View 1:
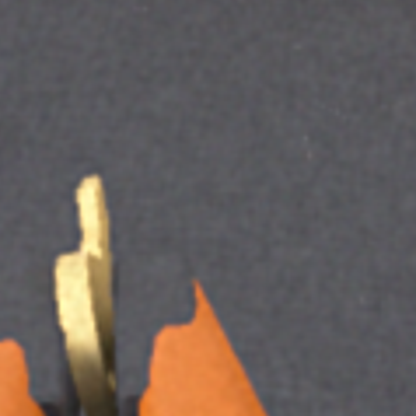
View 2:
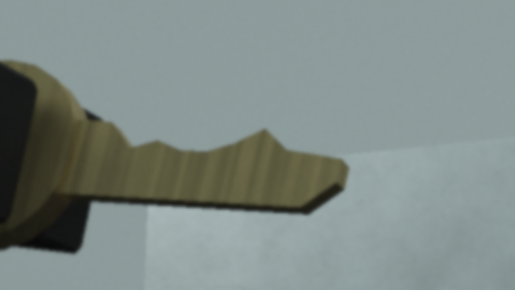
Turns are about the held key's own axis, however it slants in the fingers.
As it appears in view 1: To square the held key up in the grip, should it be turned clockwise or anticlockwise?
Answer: clockwise
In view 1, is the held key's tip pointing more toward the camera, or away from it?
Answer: away
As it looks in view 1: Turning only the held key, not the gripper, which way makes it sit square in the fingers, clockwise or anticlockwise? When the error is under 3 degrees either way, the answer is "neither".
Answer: clockwise
